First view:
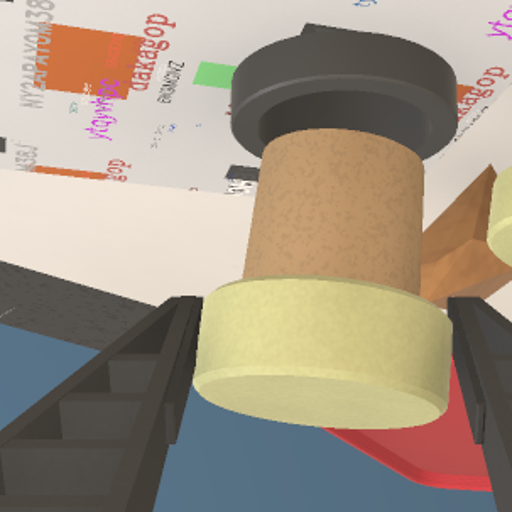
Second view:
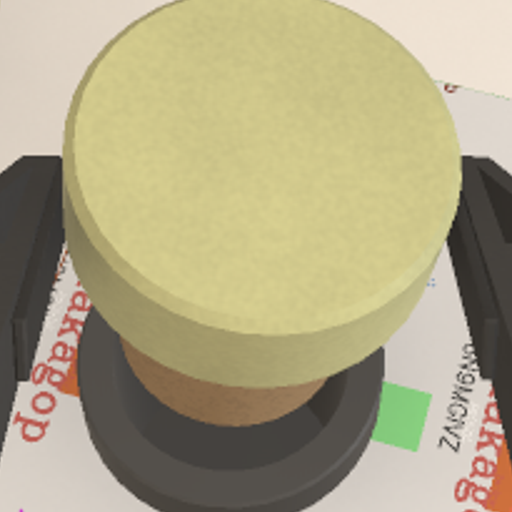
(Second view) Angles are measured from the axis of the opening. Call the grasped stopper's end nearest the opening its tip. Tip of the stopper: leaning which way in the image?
Left
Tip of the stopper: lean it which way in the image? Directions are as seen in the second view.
Right
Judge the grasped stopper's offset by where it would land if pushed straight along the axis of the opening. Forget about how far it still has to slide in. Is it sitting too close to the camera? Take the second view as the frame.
No
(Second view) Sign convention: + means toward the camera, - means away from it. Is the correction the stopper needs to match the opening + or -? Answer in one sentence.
The correction is +.
